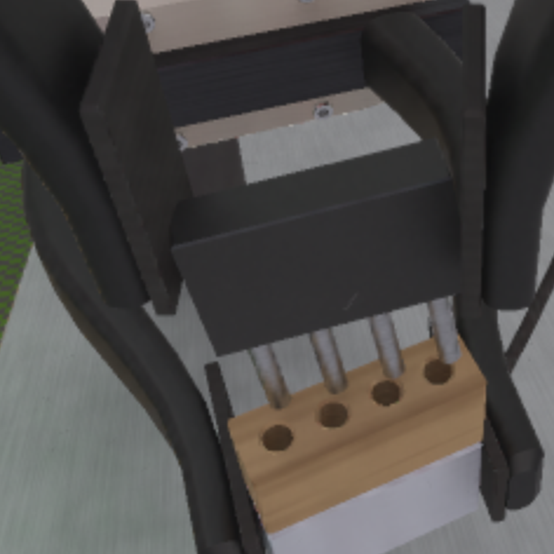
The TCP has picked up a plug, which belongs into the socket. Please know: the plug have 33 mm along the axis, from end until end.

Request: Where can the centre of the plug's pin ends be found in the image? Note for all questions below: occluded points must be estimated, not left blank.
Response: (365, 377)
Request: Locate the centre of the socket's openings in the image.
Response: (359, 402)
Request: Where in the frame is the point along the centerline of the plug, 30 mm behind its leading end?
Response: (314, 210)
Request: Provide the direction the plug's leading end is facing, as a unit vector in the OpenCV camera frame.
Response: [0.13, 0.74, 0.66]
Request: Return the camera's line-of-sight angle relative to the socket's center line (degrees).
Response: 30.9°
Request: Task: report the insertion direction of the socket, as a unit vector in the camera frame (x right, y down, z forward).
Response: [-0.04, 0.62, 0.78]
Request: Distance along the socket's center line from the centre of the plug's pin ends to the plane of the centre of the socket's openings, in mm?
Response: 2.2 mm
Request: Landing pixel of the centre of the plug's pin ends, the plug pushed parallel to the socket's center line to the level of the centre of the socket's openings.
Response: (366, 386)
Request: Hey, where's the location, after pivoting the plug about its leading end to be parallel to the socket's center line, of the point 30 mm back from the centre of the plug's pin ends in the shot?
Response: (352, 240)
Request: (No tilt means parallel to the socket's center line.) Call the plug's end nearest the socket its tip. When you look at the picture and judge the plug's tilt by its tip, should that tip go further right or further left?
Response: The tip should go further left.
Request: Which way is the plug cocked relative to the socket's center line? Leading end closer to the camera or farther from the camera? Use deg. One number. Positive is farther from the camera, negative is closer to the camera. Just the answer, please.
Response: -11.3
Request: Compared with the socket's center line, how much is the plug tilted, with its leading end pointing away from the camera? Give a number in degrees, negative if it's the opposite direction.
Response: -11.3
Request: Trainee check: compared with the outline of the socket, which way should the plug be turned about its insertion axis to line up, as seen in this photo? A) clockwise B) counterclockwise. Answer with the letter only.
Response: B
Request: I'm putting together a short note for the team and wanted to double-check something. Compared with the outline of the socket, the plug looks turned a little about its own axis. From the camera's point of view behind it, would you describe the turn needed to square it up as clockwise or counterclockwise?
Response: Counterclockwise
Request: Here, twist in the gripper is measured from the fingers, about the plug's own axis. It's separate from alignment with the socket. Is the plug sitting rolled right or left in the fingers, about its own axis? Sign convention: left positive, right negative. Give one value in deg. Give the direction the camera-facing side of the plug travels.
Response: -13.1
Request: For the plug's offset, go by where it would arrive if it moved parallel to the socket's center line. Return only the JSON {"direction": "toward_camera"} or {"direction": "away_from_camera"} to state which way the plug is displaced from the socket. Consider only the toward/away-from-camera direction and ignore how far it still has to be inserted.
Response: {"direction": "away_from_camera"}
